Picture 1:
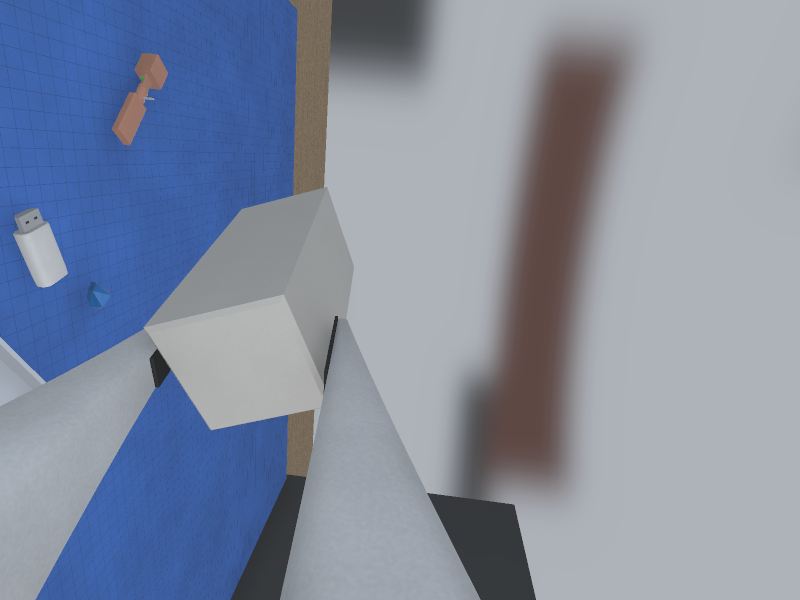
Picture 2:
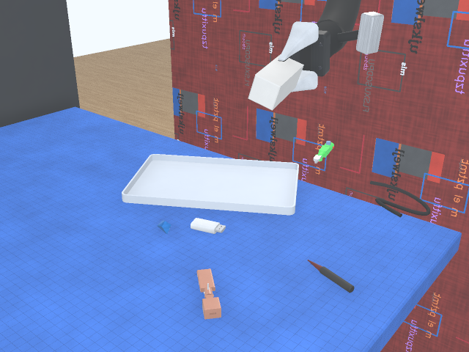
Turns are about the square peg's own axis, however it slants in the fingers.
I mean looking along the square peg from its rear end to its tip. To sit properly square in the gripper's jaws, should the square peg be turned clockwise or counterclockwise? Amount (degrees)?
clockwise, 20 degrees
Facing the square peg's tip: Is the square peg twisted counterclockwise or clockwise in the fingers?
clockwise
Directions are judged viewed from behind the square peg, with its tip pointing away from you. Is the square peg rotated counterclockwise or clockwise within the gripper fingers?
counterclockwise
